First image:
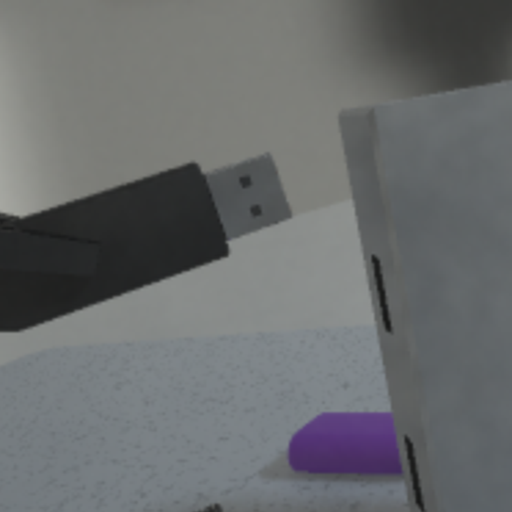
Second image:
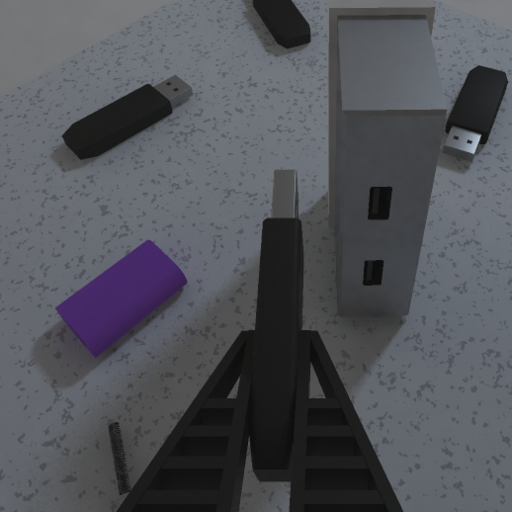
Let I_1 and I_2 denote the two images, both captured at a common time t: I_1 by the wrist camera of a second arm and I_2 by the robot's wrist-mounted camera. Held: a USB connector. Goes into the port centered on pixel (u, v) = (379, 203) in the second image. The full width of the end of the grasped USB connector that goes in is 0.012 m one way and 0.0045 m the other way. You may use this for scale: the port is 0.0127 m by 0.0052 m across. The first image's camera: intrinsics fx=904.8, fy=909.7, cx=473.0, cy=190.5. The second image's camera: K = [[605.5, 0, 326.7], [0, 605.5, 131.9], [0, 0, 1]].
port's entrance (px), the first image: [381, 294]
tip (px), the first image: [280, 184]
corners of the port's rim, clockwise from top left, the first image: [370, 253], [379, 257], [393, 336], [384, 329]
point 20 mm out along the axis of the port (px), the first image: [257, 325]
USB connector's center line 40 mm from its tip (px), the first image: [45, 265]
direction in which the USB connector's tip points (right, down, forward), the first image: [0.89, -0.33, 0.30]
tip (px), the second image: [286, 185]
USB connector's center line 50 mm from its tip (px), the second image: [274, 456]
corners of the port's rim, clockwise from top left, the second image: [370, 186], [392, 186], [388, 219], [367, 220]
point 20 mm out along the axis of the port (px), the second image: [386, 276]
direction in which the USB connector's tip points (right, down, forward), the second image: [0.00, -0.80, 0.60]
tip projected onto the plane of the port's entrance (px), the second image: [288, 151]
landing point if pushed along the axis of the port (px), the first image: [333, 174]

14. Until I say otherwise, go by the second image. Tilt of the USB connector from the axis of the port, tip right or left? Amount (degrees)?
right, 1 degree

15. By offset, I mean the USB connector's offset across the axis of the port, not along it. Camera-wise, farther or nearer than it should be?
Nearer

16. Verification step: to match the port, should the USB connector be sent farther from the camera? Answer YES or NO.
YES

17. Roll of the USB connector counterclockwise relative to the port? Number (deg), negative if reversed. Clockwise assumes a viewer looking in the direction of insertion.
0

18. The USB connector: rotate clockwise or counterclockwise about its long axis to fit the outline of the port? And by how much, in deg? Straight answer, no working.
0 degrees

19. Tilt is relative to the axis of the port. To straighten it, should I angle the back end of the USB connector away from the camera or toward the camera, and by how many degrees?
Toward the camera, 8 degrees

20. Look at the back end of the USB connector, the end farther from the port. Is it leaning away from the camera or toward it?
Away

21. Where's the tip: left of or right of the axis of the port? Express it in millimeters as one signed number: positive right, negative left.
-20.4

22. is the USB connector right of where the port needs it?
no

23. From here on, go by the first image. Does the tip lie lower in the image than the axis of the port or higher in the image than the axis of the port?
higher

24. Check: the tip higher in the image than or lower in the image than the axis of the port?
higher

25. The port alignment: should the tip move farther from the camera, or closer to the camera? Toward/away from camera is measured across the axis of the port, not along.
closer

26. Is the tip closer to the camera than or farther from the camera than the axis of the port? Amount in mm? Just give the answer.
farther, 18.0 mm

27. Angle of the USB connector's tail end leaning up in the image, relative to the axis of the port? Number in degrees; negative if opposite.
-8
